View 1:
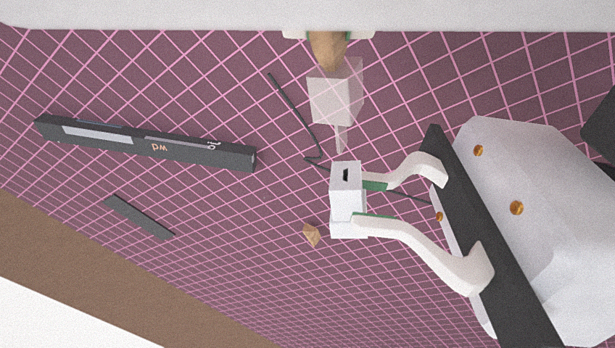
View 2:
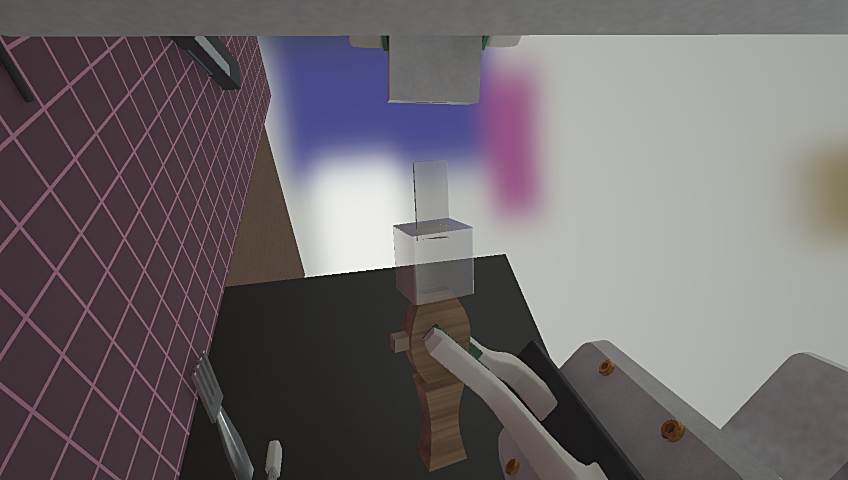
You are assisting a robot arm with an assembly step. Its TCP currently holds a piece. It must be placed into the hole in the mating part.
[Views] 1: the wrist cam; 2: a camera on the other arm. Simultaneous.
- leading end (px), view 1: (341, 148)
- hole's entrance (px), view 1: (345, 174)
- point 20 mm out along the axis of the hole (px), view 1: (341, 130)
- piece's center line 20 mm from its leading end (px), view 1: (337, 99)
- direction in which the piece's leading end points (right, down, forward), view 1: [0.14, 0.74, 0.66]
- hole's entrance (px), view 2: (431, 102)
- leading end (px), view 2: (428, 160)
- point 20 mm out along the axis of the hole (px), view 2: (428, 193)
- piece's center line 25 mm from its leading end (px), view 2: (433, 266)
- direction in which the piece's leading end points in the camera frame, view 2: [-0.05, -0.97, -0.25]
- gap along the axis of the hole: 13 mm
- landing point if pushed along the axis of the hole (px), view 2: (430, 102)
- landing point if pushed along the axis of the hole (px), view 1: (344, 174)
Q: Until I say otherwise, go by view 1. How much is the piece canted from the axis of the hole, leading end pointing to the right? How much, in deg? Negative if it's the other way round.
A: 0
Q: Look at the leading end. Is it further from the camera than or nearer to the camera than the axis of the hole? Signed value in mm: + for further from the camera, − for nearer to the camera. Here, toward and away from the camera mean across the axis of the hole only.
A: 0
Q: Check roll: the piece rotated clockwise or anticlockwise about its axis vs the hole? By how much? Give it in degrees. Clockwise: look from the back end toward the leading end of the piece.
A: clockwise, 16°
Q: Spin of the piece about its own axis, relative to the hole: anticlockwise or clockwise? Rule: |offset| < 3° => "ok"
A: clockwise
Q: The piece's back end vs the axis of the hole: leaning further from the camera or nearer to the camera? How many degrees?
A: nearer, 4°
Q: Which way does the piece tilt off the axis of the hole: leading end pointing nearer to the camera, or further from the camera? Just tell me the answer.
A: further
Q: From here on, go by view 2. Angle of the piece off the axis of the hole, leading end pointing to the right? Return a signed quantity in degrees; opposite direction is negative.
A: -4
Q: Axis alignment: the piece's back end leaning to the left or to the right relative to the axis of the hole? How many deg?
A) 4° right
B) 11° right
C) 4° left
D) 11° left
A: A
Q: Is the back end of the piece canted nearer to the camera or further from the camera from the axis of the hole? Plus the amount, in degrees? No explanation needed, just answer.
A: 0°
